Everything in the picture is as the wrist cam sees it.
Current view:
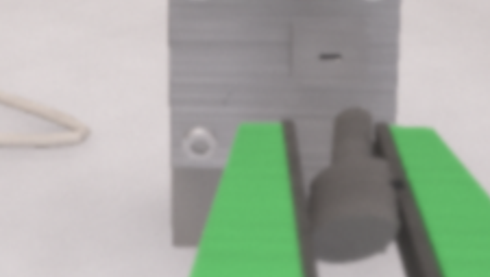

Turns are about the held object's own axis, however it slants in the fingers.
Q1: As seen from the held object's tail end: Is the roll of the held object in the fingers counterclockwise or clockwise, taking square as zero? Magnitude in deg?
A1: counterclockwise, 21.1 degrees
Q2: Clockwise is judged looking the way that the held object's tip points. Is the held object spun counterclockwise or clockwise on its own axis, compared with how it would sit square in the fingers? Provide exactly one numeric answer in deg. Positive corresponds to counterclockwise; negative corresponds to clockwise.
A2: 21.1
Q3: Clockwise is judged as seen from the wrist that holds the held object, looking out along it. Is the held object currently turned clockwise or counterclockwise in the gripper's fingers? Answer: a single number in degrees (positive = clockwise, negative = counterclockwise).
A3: -21.1
